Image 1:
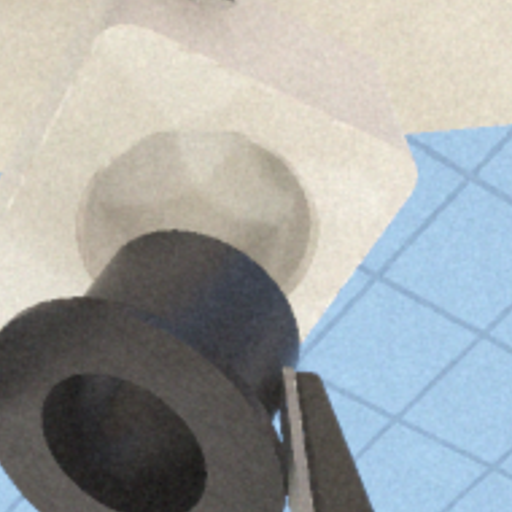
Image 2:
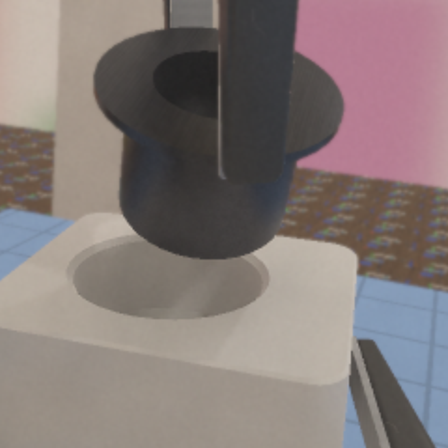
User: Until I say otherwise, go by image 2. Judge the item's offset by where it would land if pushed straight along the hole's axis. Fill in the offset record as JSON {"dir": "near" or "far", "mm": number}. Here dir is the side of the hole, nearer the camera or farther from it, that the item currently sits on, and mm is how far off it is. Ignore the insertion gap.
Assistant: {"dir": "far", "mm": 1.5}

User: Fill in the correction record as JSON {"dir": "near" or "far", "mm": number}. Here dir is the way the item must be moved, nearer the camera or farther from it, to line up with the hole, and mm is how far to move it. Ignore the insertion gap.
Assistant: {"dir": "near", "mm": 1.5}

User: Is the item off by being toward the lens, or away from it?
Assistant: Away from the lens, 1.5 mm.

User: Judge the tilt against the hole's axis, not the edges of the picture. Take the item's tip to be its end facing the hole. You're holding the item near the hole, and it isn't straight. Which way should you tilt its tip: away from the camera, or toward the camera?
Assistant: toward

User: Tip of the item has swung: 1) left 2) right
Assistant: 1

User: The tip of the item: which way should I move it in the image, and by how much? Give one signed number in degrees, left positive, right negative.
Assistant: -4.1°

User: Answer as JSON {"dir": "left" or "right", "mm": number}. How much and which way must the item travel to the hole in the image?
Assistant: {"dir": "left", "mm": 6.2}
